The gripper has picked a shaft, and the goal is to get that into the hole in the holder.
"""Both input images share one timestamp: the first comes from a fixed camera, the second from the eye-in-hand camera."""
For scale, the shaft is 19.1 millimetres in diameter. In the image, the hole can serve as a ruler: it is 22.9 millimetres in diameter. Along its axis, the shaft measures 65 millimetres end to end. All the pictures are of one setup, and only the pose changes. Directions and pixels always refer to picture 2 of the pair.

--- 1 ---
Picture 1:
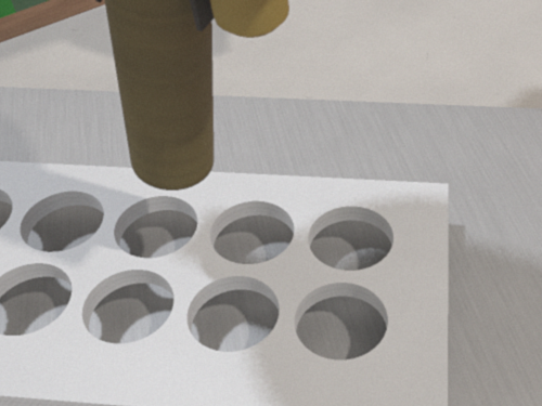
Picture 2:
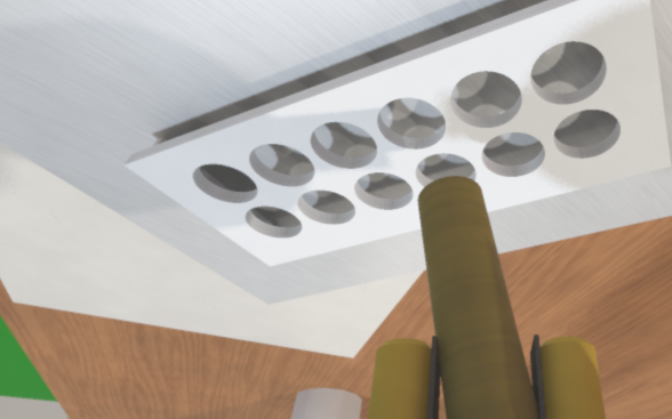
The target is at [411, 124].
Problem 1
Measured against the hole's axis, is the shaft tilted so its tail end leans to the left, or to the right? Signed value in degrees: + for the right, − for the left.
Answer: +11
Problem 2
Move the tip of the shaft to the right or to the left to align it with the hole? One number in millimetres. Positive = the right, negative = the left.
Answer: -13.8

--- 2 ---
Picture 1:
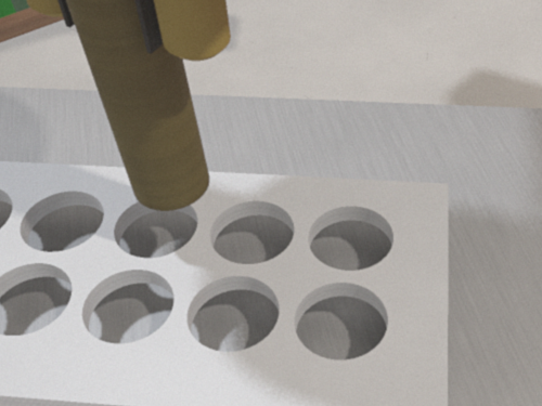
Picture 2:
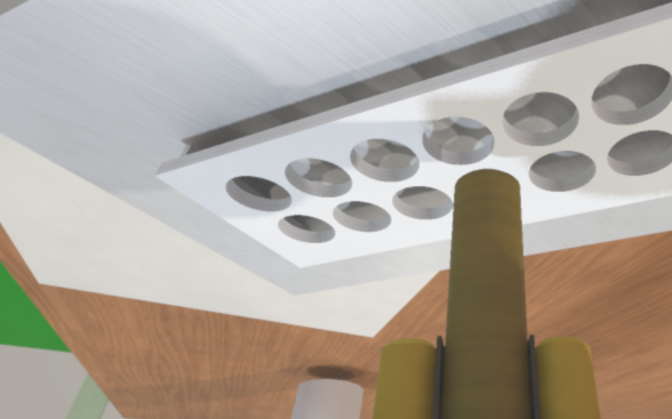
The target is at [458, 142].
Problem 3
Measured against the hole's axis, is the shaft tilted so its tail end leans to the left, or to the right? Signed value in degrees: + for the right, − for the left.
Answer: 0
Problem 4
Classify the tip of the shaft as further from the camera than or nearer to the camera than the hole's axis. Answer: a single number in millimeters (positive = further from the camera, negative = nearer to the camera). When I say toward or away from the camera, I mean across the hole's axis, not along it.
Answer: -1.6
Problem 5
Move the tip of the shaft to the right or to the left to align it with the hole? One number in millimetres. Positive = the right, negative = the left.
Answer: -9.2
